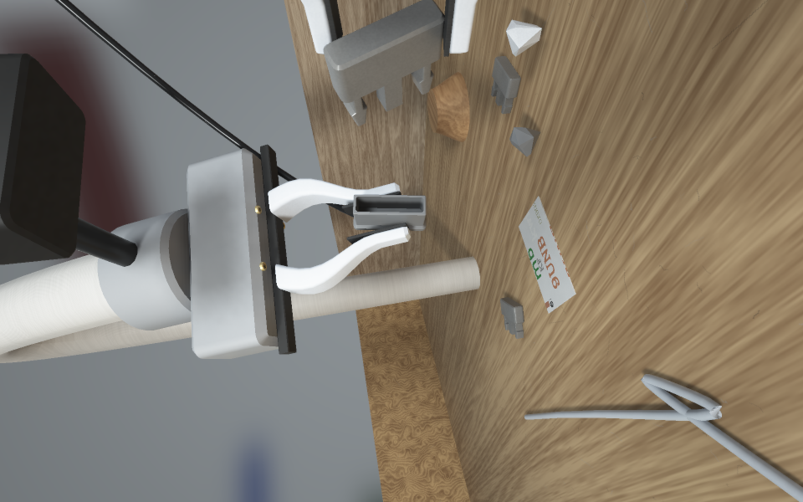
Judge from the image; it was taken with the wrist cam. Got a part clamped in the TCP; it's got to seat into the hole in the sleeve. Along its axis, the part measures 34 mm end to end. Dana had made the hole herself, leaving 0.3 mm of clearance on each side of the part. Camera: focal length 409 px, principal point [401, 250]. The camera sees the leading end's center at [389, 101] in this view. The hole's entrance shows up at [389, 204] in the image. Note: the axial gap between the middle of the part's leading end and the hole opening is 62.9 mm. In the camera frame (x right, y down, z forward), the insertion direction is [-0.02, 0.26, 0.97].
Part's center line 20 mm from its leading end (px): [387, 64]
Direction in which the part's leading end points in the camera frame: [0.02, 0.26, 0.96]
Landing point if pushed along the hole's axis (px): [390, 173]
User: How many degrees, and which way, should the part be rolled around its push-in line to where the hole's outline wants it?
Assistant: 29° clockwise.
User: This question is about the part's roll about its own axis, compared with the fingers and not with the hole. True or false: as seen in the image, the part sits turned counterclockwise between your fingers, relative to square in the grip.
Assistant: True
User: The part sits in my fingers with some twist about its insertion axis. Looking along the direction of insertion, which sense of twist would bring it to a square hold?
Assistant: Clockwise
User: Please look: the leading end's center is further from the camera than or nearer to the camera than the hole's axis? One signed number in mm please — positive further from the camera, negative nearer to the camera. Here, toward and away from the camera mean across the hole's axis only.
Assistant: 18
